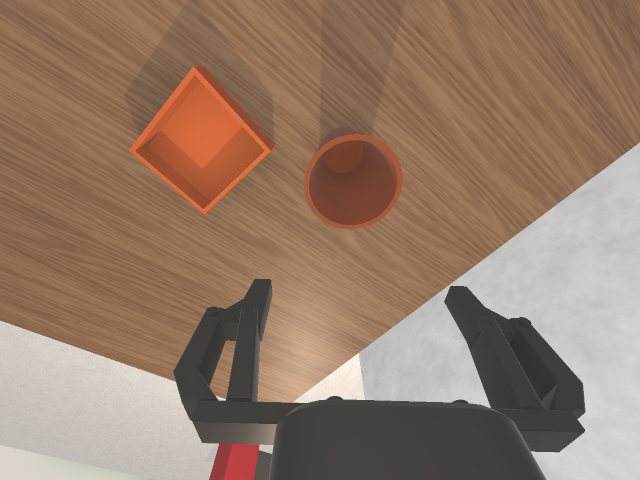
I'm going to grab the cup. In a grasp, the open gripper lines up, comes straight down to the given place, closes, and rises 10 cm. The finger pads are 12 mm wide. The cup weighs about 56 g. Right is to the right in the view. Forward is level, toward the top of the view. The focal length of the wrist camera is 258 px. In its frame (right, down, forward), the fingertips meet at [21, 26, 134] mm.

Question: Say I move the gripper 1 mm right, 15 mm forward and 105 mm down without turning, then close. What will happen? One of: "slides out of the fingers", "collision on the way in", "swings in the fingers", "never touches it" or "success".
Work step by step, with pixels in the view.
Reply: Open fingertips: [292, 188] and [400, 192]
Their height above the table: 58 mm
Way in: clear.
The fingers overlap it by 39 mm from their tips.
Width at the pads: 63 mm
Once gripped, the pads press on it head-on.
Weight: about 56 g
Center of mass: [346, 165], 18 mm horizontally from the middle of where it's gripped
The pads can hold that.
Answer: success
